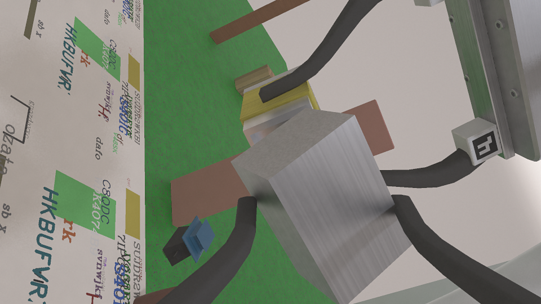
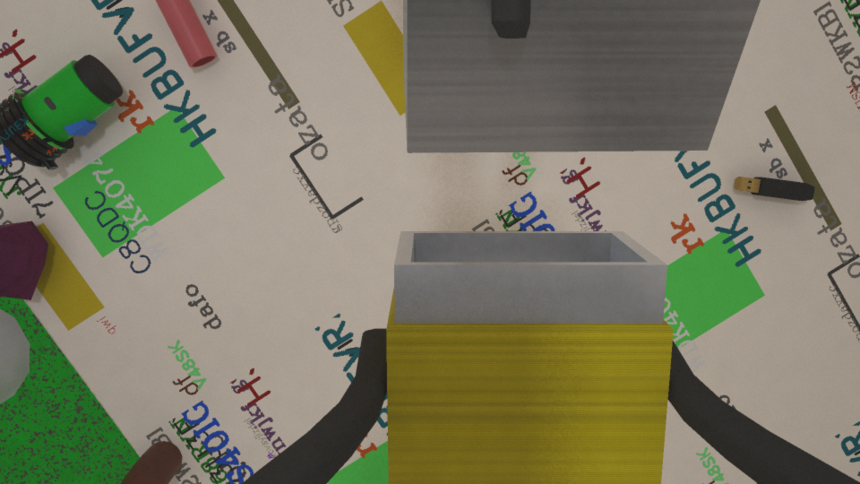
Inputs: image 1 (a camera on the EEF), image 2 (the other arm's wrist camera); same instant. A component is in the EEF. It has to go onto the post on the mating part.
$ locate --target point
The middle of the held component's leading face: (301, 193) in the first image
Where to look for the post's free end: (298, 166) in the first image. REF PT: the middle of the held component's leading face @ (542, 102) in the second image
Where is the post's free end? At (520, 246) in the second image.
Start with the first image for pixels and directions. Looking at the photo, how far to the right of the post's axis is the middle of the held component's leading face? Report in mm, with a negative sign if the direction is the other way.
-0.5

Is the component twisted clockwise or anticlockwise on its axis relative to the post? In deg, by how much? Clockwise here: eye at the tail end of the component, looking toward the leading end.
Anticlockwise, 3.1°

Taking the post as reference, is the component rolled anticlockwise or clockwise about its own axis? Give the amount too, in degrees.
Anticlockwise, 3.1°
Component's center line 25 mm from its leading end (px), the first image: (340, 211)

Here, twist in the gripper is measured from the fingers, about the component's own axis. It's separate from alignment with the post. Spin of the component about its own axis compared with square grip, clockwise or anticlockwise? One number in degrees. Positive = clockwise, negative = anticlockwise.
-29.6
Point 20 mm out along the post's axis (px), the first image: (301, 189)

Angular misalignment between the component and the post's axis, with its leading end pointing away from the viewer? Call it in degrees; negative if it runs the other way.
9.8

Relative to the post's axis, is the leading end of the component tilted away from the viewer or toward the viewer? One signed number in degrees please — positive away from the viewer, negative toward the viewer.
9.8
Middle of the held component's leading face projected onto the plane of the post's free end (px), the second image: (537, 246)

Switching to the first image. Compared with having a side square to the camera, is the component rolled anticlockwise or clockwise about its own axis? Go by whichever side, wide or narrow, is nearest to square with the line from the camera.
Clockwise
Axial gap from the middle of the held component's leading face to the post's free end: 29.1 mm
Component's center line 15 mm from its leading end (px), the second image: (553, 30)
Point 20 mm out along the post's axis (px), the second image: (523, 149)

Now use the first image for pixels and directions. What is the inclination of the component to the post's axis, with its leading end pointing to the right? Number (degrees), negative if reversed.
-28.1
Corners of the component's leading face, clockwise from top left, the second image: (403, 61), (653, 60), (707, 151), (407, 154)
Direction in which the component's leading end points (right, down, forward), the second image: [-0.02, 0.74, 0.67]
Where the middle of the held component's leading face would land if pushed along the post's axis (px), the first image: (296, 159)

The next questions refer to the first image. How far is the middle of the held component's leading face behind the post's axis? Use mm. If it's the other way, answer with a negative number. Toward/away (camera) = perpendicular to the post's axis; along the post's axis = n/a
-3.5
